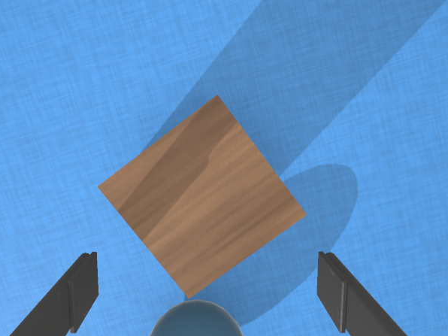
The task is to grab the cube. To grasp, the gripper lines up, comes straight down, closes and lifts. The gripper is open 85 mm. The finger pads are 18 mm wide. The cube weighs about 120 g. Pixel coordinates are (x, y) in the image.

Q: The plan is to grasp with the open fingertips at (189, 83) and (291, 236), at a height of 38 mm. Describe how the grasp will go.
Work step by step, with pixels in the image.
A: Way in: clear.
The fingers overlap it by 21 mm from their tips.
Width at the pads: 59 mm
Once gripped, the pads press on it head-on.
Weight: about 120 g
Center of mass: (203, 183), 24 mm horizontally from the middle of where it's gripped
The pads can hold that.
Answer: It's held firmly, and lifts cleanly.
